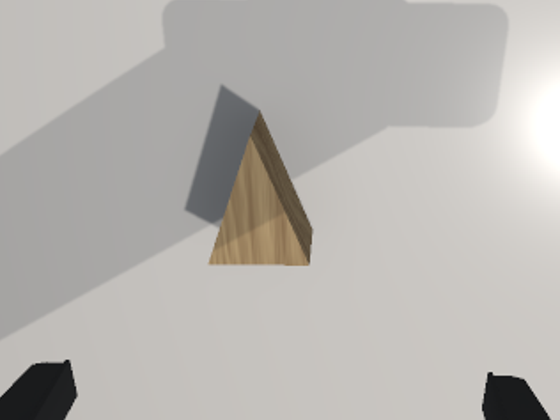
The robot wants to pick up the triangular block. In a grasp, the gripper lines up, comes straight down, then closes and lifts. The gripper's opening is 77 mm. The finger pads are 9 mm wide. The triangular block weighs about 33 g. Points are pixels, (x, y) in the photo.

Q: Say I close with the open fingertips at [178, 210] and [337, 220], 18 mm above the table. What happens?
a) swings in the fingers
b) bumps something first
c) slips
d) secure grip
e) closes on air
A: d
